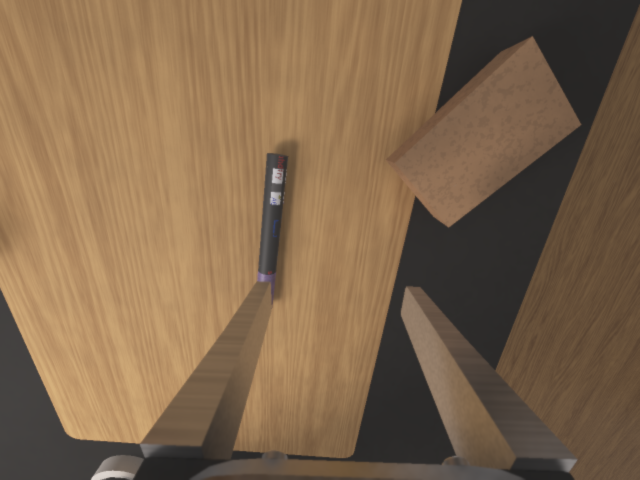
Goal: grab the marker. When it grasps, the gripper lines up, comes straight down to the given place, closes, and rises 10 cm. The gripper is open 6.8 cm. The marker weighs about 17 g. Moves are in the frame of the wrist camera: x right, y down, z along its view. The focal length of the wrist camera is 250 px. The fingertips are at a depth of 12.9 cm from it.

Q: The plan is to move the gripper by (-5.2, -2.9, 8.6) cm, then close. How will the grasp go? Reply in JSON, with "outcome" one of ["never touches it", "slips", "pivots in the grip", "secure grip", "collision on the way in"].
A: {"outcome": "secure grip"}

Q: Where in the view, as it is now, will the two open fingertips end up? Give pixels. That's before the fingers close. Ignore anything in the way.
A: (230, 239) and (309, 241)

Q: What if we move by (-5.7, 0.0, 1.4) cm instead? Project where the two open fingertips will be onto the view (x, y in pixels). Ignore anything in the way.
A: (177, 289) and (296, 294)

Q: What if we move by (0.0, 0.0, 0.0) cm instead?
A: (271, 295) and (403, 300)

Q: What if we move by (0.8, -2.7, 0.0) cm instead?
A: (286, 243) and (417, 247)

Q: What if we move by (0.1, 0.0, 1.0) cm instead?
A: (276, 291) and (398, 295)

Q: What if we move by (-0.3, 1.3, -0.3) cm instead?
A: (264, 322) and (399, 327)

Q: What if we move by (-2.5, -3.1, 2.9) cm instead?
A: (240, 236) and (348, 240)

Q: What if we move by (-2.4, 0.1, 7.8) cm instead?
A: (260, 276) and (342, 278)

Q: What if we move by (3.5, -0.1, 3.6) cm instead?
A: (334, 281) and (437, 285)
